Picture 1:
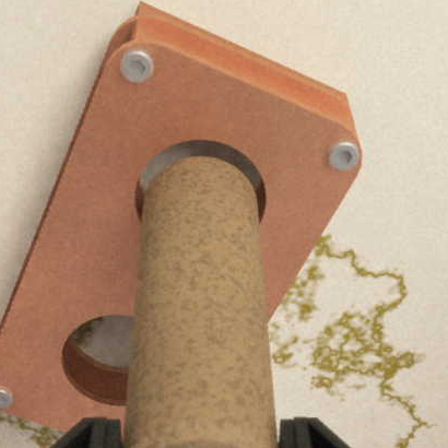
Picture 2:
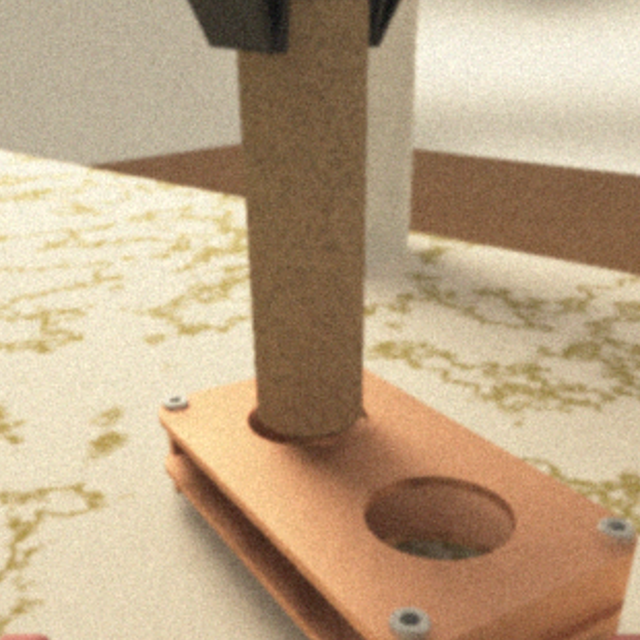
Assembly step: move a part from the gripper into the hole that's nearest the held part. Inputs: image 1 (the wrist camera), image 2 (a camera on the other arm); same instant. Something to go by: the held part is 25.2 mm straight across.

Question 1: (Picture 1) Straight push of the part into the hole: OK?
Yes. It's lined up and straight, so guide it straight in.

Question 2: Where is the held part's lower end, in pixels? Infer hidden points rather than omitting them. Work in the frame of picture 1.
(200, 204)

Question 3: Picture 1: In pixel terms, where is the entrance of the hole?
(200, 201)

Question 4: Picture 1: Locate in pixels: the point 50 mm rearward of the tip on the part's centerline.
(200, 340)

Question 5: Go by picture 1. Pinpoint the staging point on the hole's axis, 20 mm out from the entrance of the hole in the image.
(200, 249)

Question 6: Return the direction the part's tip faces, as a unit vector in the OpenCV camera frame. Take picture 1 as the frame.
[0.00, -0.66, 0.75]

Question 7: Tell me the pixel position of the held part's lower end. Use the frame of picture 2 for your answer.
(310, 418)

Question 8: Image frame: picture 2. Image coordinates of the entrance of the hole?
(307, 417)

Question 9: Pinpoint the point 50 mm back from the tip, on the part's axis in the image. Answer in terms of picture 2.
(305, 203)

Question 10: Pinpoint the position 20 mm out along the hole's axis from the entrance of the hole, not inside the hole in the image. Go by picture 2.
(305, 339)

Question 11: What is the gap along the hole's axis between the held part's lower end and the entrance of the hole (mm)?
0.2 mm

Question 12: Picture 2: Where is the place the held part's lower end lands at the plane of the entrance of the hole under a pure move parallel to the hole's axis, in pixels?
(310, 418)

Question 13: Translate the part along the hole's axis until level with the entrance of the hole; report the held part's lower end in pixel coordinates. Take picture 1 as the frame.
(200, 204)

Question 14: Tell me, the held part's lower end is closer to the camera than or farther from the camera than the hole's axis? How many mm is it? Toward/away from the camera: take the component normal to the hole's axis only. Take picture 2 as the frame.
Closer, 0.5 mm
